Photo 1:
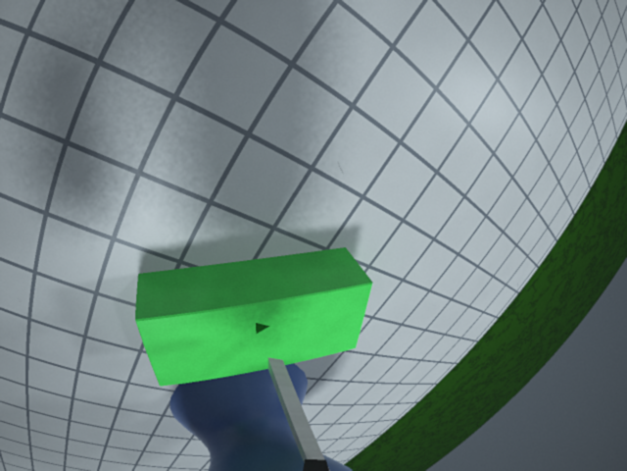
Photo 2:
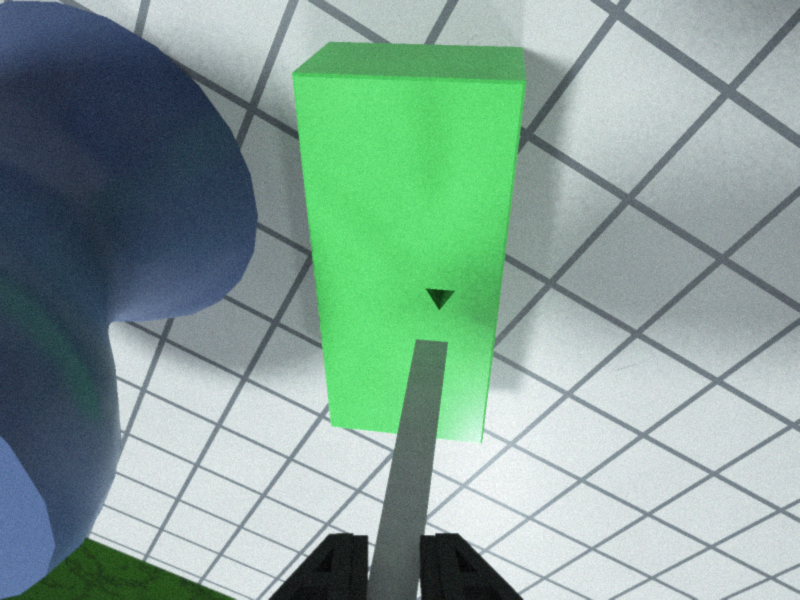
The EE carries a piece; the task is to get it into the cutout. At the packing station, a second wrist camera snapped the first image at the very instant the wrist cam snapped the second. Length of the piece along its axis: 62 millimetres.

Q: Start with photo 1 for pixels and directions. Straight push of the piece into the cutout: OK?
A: Yes. It's lined up and straight, so push it straight in.
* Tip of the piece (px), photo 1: (272, 361)
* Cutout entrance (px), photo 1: (260, 327)
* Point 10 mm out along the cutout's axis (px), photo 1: (266, 343)
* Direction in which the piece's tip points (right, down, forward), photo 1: [-0.35, -0.51, 0.79]
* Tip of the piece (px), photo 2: (431, 347)
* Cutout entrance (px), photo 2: (439, 296)
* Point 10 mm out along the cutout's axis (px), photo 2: (436, 320)
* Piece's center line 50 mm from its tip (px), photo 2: (399, 551)
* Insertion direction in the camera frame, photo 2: [0.15, -0.58, 0.80]
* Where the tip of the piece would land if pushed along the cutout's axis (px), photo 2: (439, 296)
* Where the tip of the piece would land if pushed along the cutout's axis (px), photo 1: (260, 327)
